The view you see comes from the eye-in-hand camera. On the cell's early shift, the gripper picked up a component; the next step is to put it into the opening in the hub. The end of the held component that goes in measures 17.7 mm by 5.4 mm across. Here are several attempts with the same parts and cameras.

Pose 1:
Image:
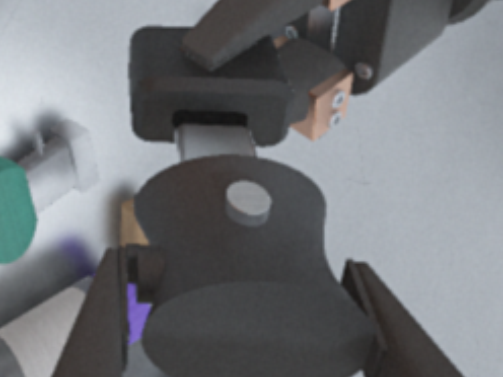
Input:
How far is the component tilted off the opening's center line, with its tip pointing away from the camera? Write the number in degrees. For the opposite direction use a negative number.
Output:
0
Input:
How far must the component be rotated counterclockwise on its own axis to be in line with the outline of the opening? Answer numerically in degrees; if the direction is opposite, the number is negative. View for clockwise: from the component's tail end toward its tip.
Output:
0
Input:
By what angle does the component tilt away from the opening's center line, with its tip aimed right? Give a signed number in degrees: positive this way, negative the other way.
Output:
0
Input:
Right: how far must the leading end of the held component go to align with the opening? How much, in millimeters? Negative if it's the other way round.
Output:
0.0
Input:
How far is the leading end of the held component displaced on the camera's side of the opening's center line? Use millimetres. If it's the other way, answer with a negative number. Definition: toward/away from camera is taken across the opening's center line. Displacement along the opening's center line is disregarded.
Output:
0.0
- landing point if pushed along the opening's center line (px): [209, 120]

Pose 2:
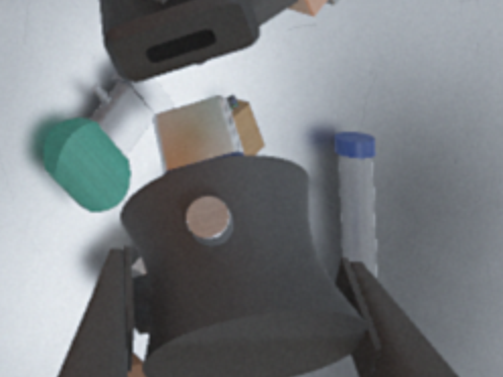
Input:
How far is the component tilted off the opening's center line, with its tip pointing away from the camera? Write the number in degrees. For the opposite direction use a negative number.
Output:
-7
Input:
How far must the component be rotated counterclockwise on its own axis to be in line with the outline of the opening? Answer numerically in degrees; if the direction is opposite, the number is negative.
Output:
1
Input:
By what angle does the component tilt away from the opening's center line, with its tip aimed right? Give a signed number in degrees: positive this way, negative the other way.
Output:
-2
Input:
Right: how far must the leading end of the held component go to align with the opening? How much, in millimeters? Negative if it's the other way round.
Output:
1.4
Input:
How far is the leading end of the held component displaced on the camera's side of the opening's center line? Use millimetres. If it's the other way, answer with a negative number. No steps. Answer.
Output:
-1.1
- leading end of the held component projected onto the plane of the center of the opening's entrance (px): [175, 50]

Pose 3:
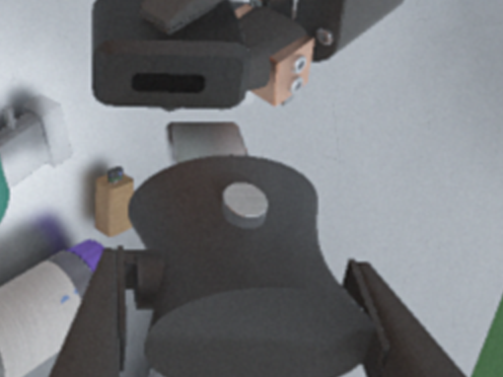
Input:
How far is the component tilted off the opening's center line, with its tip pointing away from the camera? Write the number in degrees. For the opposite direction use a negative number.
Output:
-2
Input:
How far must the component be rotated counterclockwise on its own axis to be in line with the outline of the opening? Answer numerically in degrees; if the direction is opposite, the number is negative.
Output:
0
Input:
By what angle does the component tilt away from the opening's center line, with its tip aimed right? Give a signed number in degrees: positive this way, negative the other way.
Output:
-2
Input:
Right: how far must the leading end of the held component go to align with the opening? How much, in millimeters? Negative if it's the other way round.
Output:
-5.5
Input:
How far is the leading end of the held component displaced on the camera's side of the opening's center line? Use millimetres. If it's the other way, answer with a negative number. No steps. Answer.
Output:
-7.1
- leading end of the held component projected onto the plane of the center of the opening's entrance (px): [195, 101]

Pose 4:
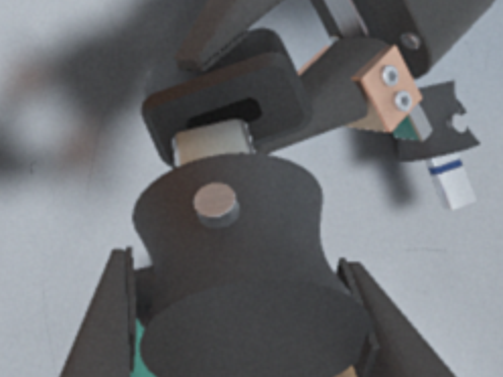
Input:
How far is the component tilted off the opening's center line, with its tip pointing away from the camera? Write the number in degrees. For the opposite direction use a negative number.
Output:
-19
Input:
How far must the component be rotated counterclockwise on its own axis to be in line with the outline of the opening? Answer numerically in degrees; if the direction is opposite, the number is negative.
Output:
6
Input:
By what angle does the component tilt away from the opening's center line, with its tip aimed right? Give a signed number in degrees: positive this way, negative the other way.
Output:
-4
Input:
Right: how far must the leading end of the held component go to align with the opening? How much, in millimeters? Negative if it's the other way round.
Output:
3.6
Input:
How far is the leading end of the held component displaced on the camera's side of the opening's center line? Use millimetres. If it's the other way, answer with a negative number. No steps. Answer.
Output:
-2.5
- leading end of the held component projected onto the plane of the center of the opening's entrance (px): [209, 129]

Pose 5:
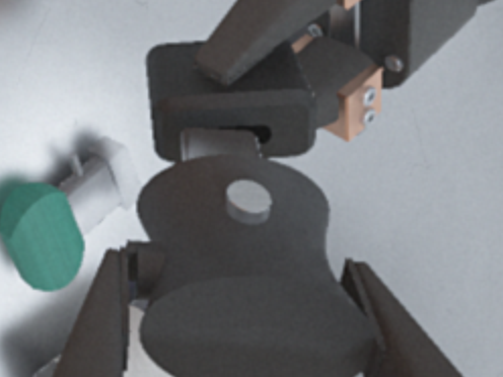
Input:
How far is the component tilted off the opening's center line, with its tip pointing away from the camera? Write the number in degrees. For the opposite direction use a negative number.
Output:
2
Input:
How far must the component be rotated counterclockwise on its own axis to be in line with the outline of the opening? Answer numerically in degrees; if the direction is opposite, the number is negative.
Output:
7
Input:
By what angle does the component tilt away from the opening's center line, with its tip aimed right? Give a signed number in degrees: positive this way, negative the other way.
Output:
1
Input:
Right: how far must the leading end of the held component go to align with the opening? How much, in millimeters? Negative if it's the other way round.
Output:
3.3
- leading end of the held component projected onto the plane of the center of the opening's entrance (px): [217, 135]

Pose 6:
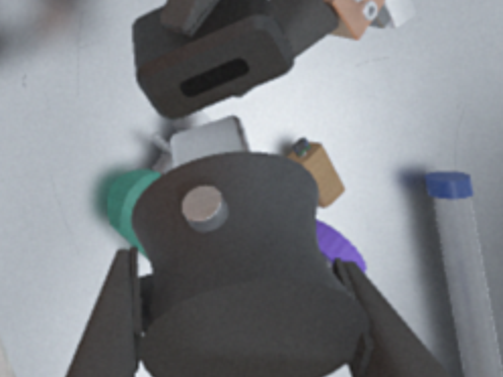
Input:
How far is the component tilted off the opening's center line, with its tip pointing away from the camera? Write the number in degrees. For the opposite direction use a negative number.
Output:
0
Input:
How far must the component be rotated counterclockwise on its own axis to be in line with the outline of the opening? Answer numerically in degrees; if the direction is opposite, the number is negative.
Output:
4
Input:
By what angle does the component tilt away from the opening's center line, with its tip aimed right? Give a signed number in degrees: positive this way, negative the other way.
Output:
0
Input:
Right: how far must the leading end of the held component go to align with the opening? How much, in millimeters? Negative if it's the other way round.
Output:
4.7
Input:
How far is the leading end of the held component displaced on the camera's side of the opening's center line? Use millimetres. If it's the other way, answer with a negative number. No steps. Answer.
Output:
-3.0
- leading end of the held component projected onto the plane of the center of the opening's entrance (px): [197, 90]

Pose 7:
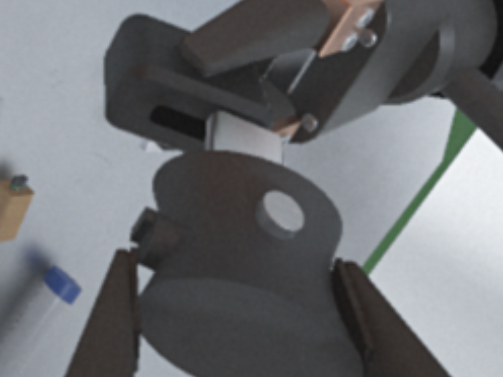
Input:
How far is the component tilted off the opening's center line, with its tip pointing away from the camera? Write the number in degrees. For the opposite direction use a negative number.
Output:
-1
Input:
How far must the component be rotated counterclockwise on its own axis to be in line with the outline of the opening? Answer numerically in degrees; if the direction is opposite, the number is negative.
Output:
-3
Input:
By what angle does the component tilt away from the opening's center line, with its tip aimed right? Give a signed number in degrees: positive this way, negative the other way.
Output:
11
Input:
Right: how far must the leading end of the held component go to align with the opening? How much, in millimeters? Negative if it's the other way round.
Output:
-13.0
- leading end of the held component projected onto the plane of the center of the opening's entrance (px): [243, 125]
